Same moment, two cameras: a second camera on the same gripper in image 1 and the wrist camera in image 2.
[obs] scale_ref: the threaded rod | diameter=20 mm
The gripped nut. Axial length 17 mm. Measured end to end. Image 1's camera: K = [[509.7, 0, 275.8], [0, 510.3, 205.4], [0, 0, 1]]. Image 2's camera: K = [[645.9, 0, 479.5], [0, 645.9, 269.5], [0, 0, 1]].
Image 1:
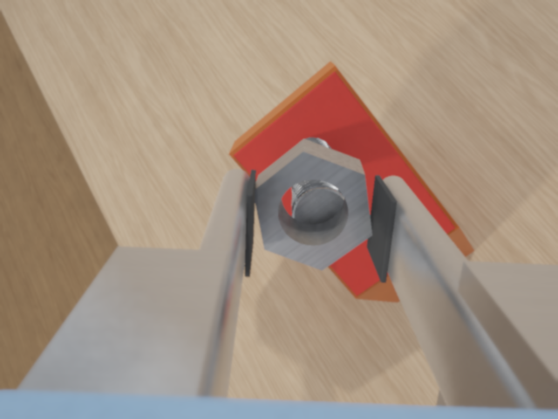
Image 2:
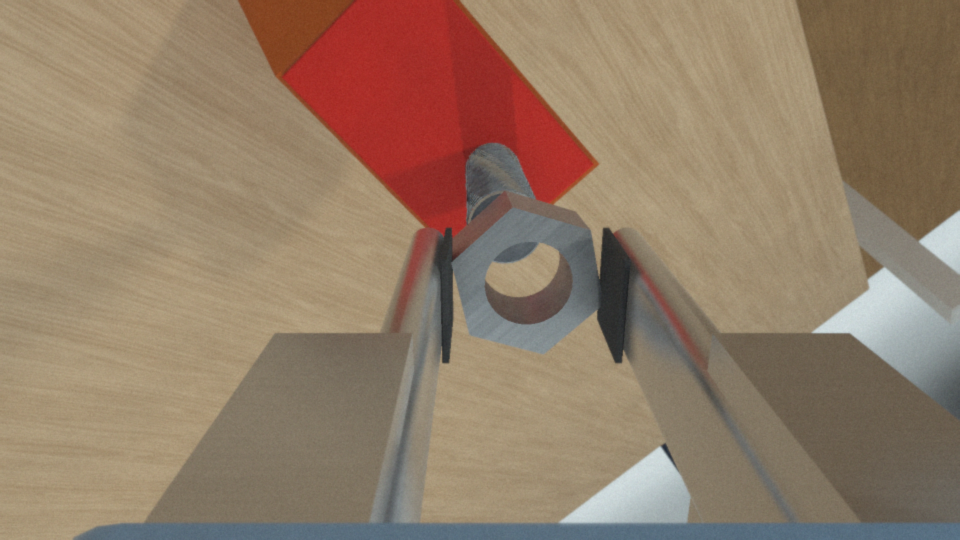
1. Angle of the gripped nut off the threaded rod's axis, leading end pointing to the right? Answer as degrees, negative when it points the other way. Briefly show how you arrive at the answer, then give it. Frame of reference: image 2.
Leading end at [519, 260]
10 mm back along its center line: [524, 273]
If it were straight, that would be at [523, 273]
The difference has a component of 1.6 px to the right
At about 4.2 px/mm, that's 1.6 / 4.2 = 0.4 mm
Its back end leans asin(0.4 / 10) = 2° that way, so its leading end points to the left
Answer: -2

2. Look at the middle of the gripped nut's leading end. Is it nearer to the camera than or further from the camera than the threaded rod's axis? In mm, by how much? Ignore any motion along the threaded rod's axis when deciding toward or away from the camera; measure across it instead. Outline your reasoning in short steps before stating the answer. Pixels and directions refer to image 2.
Image 2: leading end at [519, 260], threaded rod at [505, 228]
Image 1: leading end at [312, 194], threaded rod at [321, 216]
Let g be the gap along the axis, d the offset away from image 2's camera, and s the offset to the right in image 2
s ≈ 1.6 mm
In image 2 it looks 8.6 mm out along the axis: 0.28 g + 0.96 d - 0.02 s = 8.6
In image 1 it looks -7.2 mm out along the axis: 0.36 g - 0.93 d + 0.01 s = -7.2
Solving: g = 1.8 mm, d = 8.5 mm
Answer: Further, 8.5 mm

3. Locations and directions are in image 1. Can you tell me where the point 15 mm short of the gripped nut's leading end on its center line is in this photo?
[313, 211]

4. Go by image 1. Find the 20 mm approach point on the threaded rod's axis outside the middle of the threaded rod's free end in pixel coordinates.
[325, 240]

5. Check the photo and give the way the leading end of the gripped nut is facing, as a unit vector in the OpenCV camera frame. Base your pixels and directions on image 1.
[0.06, -0.34, 0.94]

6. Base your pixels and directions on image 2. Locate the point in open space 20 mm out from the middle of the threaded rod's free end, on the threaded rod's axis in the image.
[511, 253]

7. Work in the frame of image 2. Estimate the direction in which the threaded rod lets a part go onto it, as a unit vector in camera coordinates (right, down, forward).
[-0.02, -0.34, 0.94]

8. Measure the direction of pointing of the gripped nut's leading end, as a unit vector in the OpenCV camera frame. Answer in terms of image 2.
[-0.06, -0.34, 0.94]

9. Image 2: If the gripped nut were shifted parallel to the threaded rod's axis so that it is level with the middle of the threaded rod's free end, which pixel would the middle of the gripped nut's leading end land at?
[519, 257]

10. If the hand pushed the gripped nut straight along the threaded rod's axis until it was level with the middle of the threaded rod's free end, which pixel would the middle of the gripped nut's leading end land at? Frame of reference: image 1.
[312, 193]
